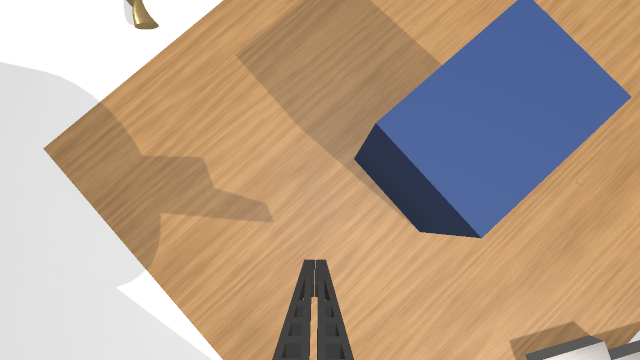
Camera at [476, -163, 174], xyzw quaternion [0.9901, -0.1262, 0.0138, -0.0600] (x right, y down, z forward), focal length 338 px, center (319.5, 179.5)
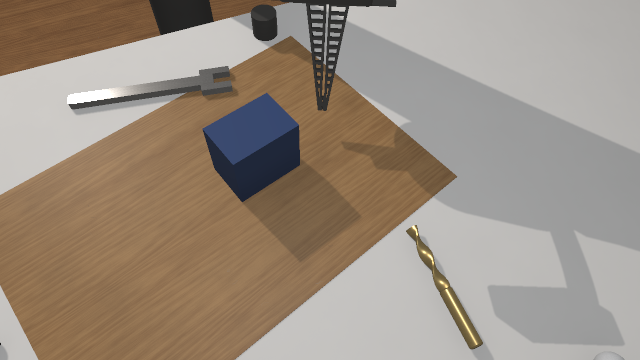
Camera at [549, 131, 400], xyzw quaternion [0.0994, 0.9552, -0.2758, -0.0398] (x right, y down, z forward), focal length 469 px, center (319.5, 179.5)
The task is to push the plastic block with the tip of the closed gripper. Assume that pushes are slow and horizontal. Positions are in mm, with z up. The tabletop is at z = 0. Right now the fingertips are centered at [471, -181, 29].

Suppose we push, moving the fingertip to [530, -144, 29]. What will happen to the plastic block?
It slides, and turns clockwise by about 10° (seen from above).
